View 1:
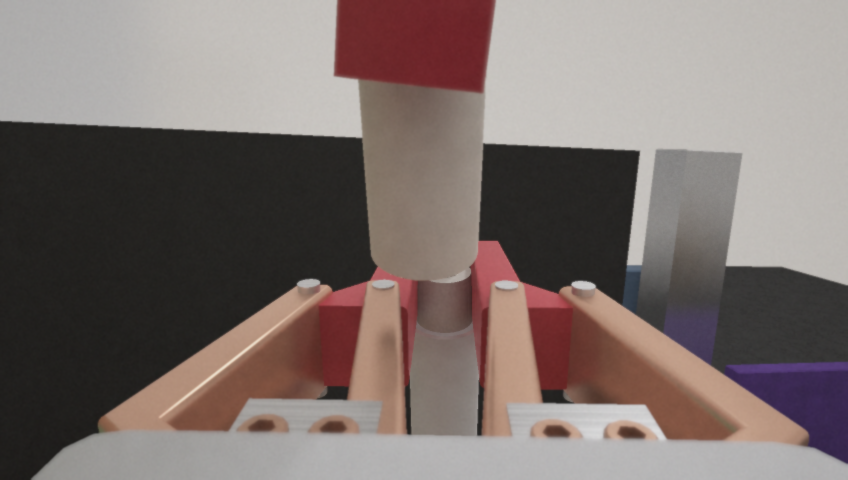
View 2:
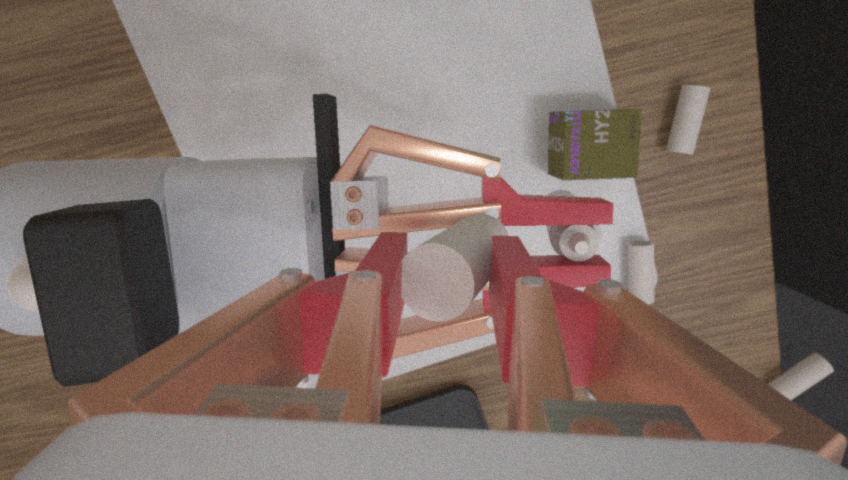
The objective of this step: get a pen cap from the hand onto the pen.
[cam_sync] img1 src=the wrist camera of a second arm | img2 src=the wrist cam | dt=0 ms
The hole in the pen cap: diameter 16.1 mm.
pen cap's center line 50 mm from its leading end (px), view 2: [435, 282]
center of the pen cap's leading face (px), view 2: [480, 242]
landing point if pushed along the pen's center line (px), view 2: [483, 236]
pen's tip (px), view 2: [581, 247]
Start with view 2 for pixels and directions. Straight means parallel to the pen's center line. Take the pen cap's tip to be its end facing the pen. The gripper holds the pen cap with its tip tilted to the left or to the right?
The tip is tilted to the right.
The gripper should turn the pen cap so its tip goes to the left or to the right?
So the tip goes to the left.
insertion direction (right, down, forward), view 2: [0.18, -0.19, 0.97]
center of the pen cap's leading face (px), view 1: [424, 250]
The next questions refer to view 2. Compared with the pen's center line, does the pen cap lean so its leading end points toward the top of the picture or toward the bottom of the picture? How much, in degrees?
up, 1°
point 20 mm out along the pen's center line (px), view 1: [445, 160]
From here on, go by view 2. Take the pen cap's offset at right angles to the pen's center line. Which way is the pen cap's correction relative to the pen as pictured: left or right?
Right
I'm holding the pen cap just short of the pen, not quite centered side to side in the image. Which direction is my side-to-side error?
Leftward.
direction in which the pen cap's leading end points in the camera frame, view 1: [0.01, 0.86, 0.51]
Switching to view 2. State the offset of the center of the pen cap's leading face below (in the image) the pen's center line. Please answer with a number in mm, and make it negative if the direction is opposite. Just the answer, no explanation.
-2.8
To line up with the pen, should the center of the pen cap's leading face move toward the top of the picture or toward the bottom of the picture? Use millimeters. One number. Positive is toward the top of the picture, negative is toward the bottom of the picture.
-2.8
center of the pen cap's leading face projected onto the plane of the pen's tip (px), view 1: [424, 303]
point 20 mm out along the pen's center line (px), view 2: [589, 261]
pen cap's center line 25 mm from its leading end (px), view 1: [422, 119]
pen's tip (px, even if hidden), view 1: [444, 237]
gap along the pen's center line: 11.1 mm
